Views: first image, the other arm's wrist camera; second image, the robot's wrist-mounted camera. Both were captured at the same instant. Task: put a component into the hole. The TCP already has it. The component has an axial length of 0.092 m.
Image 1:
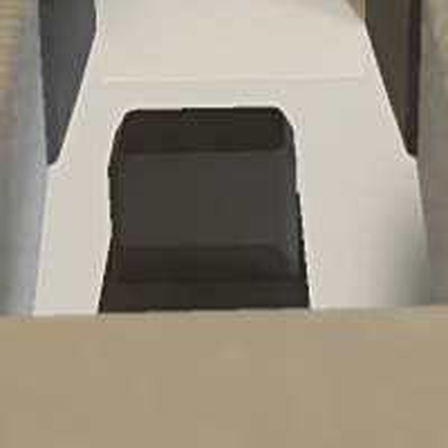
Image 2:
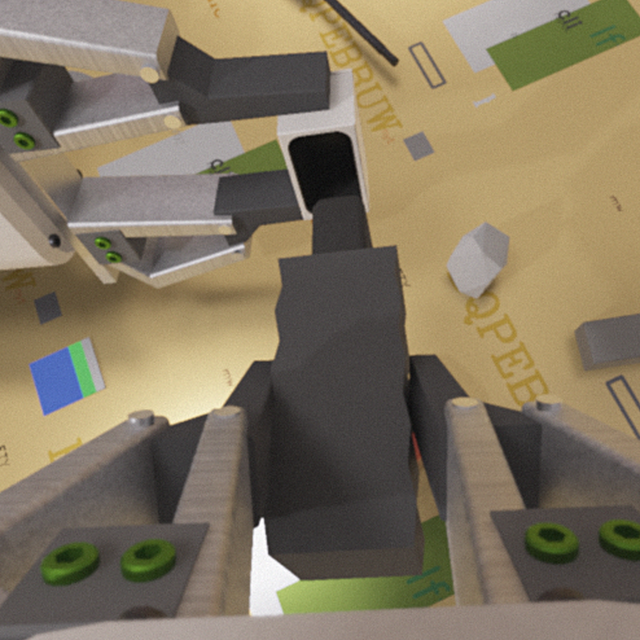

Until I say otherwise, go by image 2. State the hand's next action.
Shift the component 4.9 mm to the left and 3.9 mm toward the viewer. Then slide it straight in.
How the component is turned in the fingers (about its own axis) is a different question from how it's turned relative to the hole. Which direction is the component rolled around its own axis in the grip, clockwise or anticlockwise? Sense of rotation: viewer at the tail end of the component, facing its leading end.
Anticlockwise
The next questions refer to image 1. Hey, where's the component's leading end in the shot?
(202, 129)
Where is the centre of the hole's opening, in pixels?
(231, 41)
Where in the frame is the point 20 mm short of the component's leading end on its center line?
(206, 242)
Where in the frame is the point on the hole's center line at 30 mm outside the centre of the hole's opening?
(233, 220)
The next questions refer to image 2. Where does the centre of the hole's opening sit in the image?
(327, 176)
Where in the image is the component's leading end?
(345, 227)
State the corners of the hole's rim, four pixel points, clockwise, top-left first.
(286, 139), (348, 130), (362, 209), (309, 215)
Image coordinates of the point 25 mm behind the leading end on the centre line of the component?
(346, 298)
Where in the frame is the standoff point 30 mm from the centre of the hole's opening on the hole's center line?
(328, 255)
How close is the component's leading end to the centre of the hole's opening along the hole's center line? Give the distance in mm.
16.9 mm
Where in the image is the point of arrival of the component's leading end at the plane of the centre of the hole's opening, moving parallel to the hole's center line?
(343, 185)
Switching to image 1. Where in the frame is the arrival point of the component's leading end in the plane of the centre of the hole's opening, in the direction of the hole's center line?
(200, 28)
